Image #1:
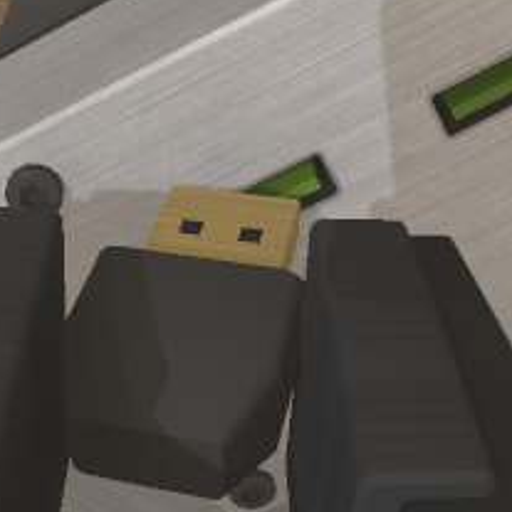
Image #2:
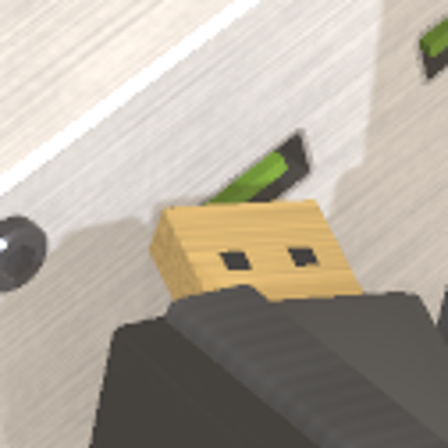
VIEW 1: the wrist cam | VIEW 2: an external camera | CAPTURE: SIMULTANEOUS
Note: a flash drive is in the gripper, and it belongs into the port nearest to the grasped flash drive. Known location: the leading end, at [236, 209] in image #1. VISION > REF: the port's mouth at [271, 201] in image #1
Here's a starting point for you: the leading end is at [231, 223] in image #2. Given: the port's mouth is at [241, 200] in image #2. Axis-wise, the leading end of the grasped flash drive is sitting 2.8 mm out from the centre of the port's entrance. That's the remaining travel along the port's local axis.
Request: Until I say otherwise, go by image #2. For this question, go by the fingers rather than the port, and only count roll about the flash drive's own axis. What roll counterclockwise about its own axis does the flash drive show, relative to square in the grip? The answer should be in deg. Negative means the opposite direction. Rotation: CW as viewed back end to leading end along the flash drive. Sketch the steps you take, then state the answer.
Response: Across its leading end, its midline runs from [154, 227] to [307, 218]
Square in the fingers, that would run from [156, 222] to [305, 223]
So it's rolled about 5° counterclockwise
Answer: 5

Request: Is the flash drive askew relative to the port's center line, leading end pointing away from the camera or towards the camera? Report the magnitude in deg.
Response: 7° away

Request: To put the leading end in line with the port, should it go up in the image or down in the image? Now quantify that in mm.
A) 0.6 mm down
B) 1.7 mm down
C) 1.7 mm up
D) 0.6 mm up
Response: C

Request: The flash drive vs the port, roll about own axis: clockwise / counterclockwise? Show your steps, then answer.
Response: Across its leading end, its midline runs from [154, 227] to [307, 218]
Matched to the port, that would run from [153, 253] to [309, 193]
So it's rolled about 27° clockwise
Answer: clockwise

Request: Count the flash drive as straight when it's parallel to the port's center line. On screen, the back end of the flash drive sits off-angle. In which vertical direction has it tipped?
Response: Down

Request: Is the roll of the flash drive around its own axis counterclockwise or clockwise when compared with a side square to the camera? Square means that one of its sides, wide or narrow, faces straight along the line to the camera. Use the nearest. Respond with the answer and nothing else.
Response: clockwise

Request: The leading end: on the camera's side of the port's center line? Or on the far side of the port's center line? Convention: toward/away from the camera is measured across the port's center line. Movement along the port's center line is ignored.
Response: camera's side

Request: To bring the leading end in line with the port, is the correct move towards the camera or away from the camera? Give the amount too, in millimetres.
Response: 3.2 mm away
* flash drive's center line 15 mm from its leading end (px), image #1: [194, 324]
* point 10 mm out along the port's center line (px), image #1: [283, 258]
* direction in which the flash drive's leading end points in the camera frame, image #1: [0.28, -0.55, 0.78]
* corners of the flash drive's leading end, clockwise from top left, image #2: [162, 205], [316, 196], [299, 240], [146, 249]
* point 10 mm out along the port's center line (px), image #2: [333, 275]
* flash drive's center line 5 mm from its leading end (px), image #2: [257, 273]
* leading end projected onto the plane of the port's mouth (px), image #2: [206, 202]
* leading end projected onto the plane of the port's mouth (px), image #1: [234, 195]
